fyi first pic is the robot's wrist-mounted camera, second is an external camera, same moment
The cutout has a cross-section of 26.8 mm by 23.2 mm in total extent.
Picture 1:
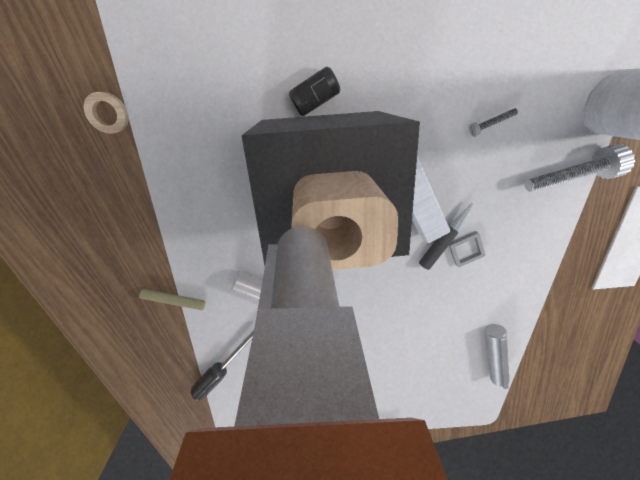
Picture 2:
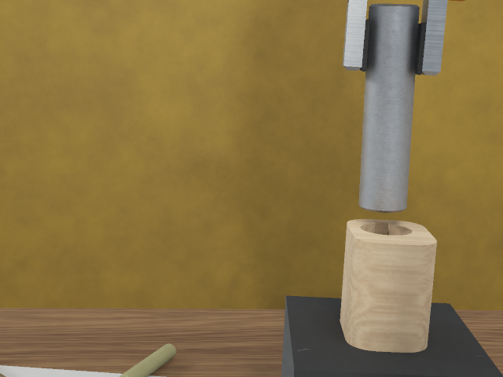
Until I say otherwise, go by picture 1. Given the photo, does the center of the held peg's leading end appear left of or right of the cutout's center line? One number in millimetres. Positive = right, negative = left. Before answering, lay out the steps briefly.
Leading end at (302, 248), cutout at (337, 239)
Gap along the axis ≈ 6.4 mm
Pushed straight in, it lands at (302, 241)
Its miss has a component of 35.1 px left
Scale that way ≈ 2.15 px/mm
Offset = 35.1 / 2.15 = 16.3 mm
=> -16.3
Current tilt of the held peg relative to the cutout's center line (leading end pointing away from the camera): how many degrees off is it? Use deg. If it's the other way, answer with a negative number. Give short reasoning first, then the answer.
If it were straight, the held peg would be seen about 28° from end-on
It's seen about 29° from end-on
Its back end leans 29 - 28 = 1° away from the camera, so its leading end points toward the camera
=> -1
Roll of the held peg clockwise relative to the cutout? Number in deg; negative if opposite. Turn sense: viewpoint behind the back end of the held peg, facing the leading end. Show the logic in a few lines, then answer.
Across its leading end, its midline runs from (275, 248) to (329, 247)
Matched to the cutout, that would run from (276, 250) to (329, 245)
So it's rolled about 4° clockwise
=> 4
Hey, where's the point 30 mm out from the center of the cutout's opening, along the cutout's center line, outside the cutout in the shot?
(346, 274)
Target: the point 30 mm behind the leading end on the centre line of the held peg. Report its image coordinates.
(304, 289)
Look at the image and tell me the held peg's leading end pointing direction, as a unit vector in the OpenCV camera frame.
[-0.07, -0.47, 0.88]
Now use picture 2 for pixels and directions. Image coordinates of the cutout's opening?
(386, 229)
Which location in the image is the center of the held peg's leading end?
(382, 208)
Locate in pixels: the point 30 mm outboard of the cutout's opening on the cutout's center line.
(391, 163)
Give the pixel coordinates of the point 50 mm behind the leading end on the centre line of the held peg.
(388, 101)
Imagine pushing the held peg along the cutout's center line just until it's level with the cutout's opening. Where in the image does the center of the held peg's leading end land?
(381, 221)
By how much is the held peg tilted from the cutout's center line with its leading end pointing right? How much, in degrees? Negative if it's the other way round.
1
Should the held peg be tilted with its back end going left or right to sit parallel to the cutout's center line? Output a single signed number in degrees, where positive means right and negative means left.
1
